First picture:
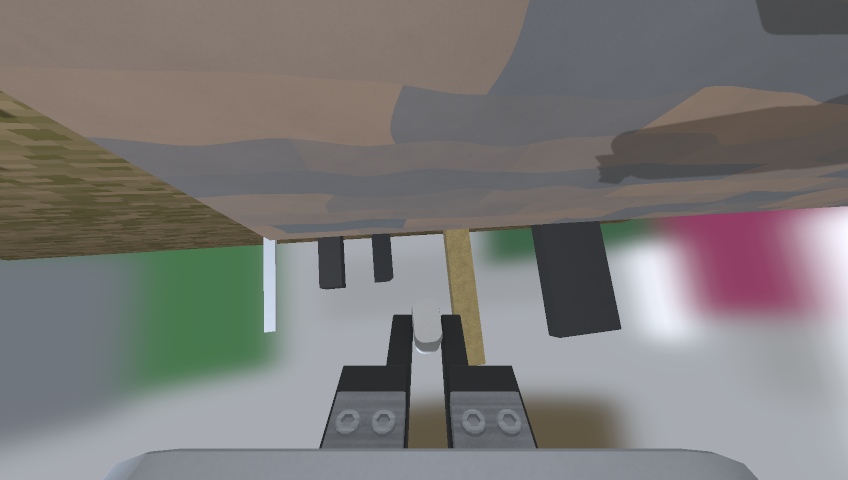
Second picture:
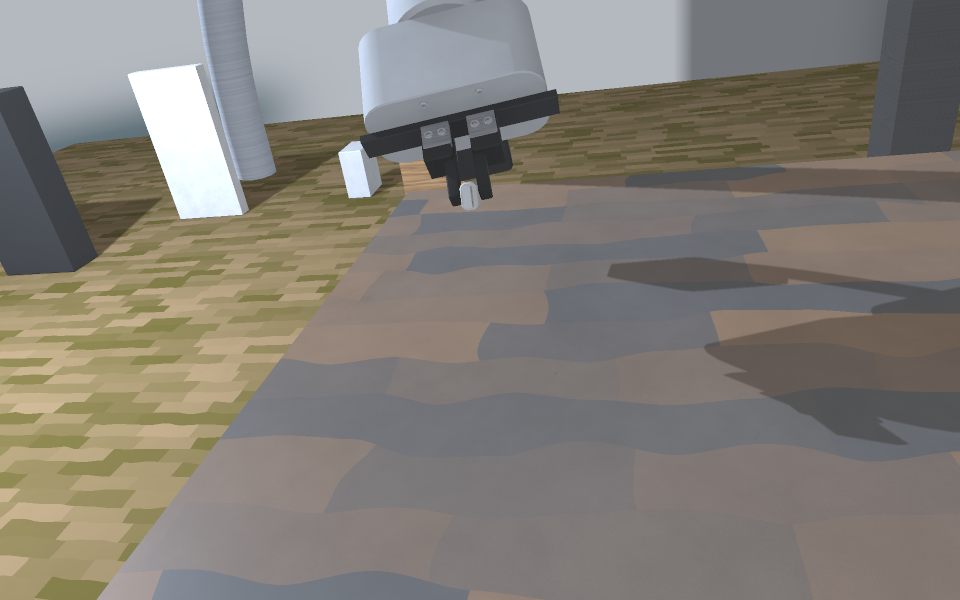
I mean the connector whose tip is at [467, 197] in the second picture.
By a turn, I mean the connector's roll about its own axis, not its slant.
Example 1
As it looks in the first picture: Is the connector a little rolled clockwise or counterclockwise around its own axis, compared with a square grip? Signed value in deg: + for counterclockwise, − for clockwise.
6
